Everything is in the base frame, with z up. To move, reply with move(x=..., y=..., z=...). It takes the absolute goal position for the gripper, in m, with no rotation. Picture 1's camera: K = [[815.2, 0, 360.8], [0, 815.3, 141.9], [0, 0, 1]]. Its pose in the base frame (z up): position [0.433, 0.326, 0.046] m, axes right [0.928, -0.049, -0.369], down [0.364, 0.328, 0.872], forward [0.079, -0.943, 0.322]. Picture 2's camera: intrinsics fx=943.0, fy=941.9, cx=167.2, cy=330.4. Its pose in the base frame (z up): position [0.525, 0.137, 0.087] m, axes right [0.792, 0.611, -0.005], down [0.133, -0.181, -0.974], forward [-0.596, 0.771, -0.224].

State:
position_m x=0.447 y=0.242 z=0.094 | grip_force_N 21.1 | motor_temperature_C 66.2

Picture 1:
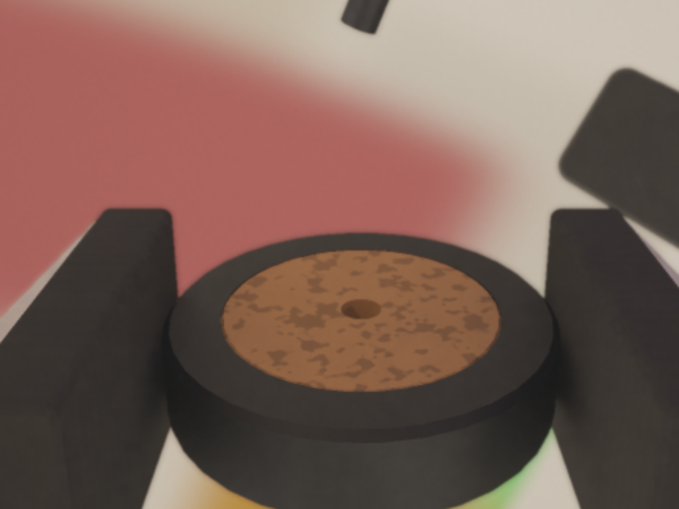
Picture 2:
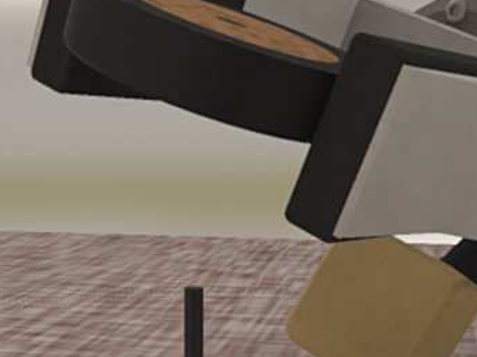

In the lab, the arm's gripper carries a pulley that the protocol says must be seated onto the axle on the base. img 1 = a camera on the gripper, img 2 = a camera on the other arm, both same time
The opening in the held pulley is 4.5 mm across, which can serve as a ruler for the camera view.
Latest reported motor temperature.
66.2 C
